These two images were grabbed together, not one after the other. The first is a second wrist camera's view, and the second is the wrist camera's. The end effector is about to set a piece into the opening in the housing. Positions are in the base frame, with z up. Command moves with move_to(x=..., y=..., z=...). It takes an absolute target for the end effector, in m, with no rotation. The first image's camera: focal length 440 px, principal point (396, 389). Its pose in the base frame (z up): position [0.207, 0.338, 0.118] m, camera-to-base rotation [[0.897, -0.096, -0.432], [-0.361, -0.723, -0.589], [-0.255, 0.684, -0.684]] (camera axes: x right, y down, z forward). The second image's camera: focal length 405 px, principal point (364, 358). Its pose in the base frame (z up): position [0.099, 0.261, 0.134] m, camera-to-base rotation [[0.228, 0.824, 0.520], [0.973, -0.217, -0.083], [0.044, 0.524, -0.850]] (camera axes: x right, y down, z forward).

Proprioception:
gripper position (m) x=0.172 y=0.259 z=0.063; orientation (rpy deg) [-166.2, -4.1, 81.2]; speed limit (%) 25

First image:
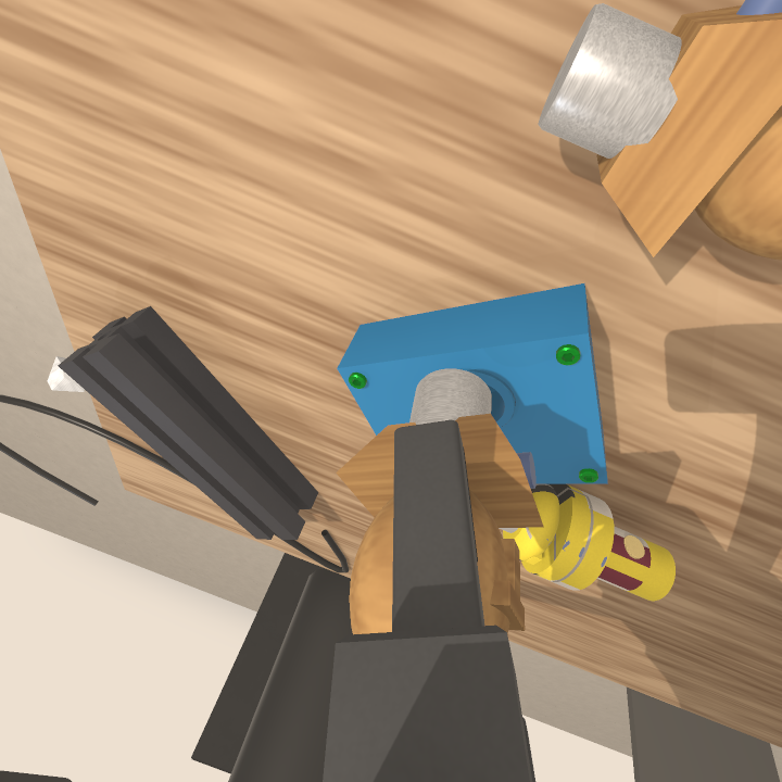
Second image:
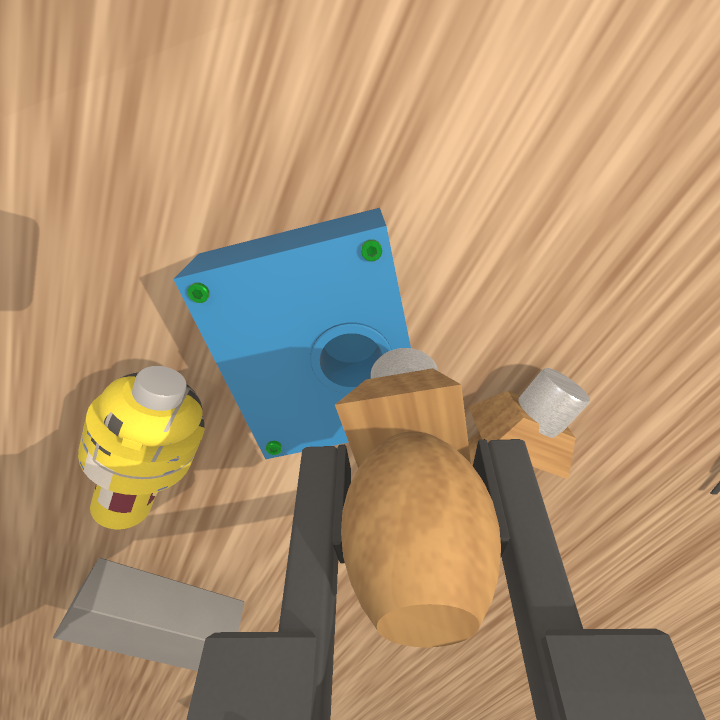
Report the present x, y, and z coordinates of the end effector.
x=0.172 y=0.259 z=0.063
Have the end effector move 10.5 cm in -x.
move_to(x=0.067, y=0.259, z=0.063)
